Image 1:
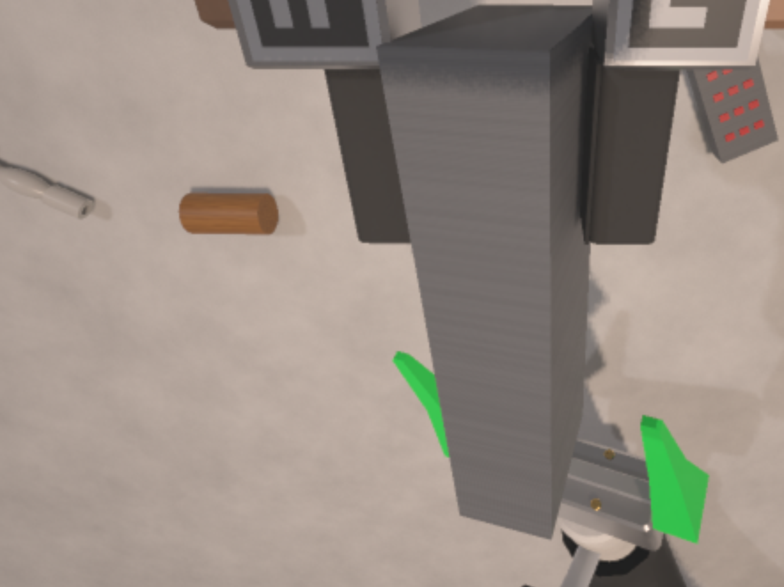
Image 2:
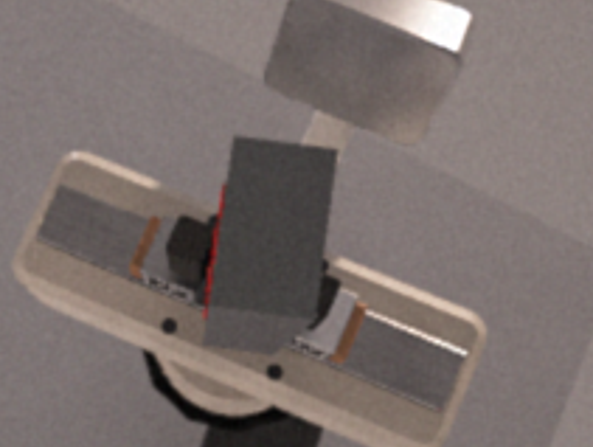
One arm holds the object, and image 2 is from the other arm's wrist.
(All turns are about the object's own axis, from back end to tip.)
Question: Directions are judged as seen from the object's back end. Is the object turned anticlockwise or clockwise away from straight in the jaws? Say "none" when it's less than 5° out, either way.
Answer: clockwise
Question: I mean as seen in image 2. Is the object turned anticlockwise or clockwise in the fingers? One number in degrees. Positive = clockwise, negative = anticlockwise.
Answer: -15
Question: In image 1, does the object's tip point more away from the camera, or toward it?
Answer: away
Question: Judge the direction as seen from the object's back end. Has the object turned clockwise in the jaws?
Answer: yes
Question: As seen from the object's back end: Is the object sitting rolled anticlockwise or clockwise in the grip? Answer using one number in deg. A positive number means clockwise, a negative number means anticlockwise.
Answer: 15
